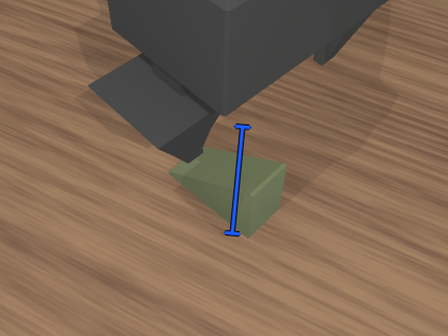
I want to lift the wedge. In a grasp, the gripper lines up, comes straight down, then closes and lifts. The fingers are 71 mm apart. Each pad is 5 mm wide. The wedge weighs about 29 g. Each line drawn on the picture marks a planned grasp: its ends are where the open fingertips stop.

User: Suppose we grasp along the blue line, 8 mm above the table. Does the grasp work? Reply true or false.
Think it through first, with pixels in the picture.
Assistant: Open fingertips: [232, 233] and [242, 126]
Way in: clear.
The fingers overlap it by 28 mm from their tips.
Width at the pads: 34 mm
Once gripped, the pads press on it about 10° from head-on.
Weight: about 29 g
Center of mass: [235, 186], 3 mm horizontally from the middle of where it's gripped
The pads can hold that.
Answer: true
